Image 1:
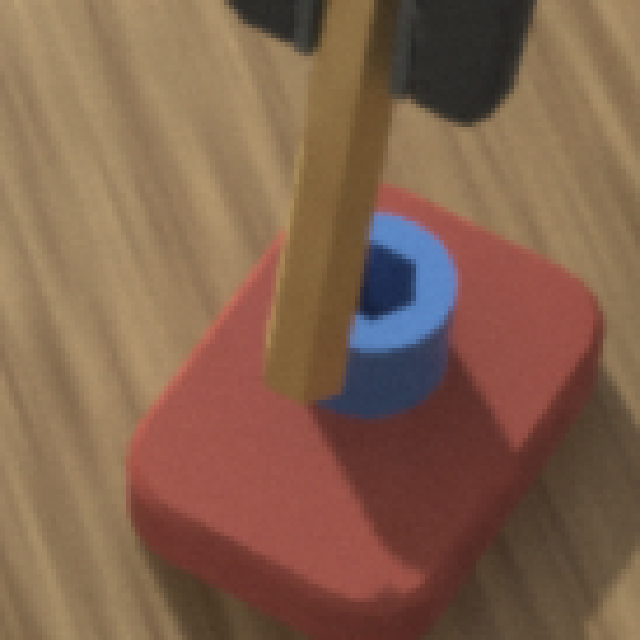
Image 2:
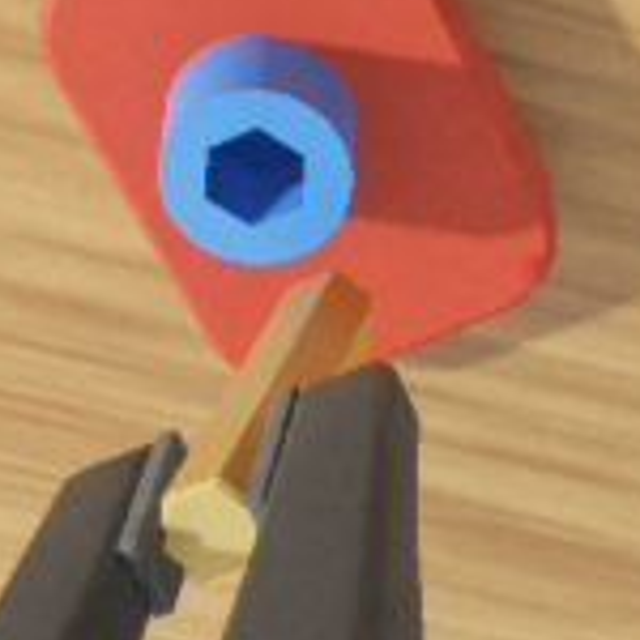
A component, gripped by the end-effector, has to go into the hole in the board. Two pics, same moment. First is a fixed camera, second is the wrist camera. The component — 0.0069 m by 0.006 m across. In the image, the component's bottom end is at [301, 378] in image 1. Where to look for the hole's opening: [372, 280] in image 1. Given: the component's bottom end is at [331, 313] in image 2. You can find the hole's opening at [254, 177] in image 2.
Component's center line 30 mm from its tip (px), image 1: [355, 74]
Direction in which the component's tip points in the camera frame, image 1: [-0.07, 0.72, 0.69]
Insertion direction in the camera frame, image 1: [0.03, 0.56, 0.83]
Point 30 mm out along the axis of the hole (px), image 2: [233, 396]
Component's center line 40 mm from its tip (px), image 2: [223, 511]
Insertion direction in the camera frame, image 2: [-0.09, -0.53, 0.84]
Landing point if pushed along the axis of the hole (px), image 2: [331, 307]
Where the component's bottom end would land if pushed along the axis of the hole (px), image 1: [301, 384]
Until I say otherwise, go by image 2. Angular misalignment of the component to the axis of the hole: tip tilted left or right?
Right
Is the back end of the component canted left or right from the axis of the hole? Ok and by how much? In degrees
Left, 8°
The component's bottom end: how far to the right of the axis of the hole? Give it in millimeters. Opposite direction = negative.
5.9
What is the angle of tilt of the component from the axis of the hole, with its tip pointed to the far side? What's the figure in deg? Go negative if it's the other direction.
11
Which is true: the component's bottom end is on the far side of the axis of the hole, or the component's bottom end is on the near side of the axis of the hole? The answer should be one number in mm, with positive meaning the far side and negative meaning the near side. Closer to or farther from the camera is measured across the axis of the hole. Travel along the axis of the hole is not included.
9.6
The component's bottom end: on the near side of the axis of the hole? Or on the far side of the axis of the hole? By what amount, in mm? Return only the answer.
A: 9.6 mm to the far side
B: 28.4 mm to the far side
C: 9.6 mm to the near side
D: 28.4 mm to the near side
A
